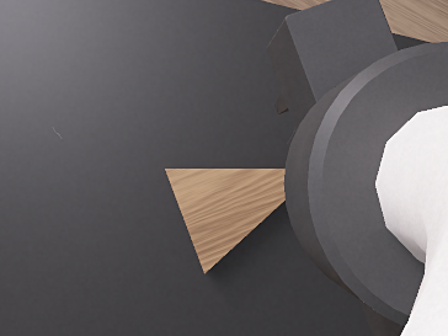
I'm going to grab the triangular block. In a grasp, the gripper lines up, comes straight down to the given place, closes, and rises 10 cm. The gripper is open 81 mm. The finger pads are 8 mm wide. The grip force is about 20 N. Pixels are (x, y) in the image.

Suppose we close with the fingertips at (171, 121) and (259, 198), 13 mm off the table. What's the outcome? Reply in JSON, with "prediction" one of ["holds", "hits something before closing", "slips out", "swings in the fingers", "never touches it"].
{"prediction": "hits something before closing"}
